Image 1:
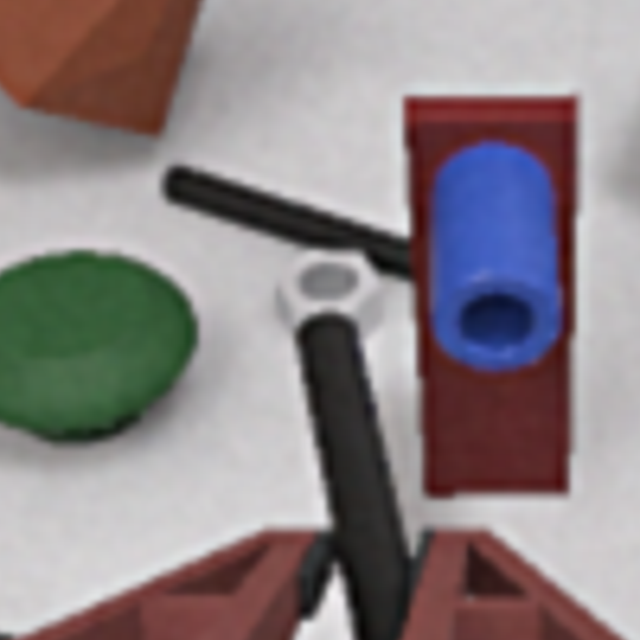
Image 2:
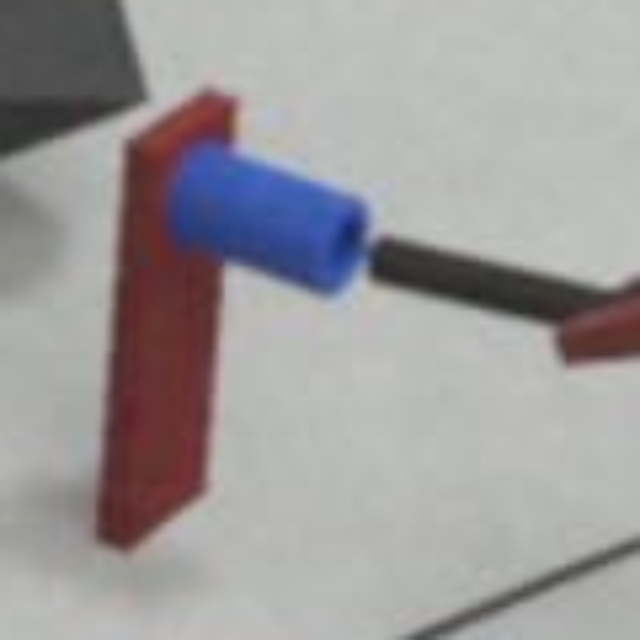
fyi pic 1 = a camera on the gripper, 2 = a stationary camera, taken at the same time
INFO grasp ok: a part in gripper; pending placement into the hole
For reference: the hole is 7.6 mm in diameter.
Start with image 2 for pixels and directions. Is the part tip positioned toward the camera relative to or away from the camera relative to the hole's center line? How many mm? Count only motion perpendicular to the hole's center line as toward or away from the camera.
Toward, 18.7 mm

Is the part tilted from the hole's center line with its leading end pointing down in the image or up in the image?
Down

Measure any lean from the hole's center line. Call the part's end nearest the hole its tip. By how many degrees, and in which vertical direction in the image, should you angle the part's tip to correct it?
6.3° up

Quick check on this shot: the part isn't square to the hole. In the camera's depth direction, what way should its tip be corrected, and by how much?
Away from the camera, 8.0°

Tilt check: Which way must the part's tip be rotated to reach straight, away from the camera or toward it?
The tip must be rotated 8.0° away from the camera.

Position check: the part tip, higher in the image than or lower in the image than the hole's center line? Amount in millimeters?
Higher, 0.1 mm
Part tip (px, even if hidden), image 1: (325, 330)
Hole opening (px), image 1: (496, 324)
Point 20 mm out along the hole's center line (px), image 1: (501, 466)
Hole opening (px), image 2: (344, 248)
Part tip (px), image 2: (371, 257)
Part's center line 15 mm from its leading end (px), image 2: (495, 287)
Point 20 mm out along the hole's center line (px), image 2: (491, 303)
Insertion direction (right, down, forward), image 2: [-0.83, -0.27, 0.48]
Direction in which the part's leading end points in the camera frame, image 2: [-0.92, -0.20, 0.35]
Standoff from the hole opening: 12.0 mm
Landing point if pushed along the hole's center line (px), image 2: (281, 224)
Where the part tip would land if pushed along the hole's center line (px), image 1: (330, 247)
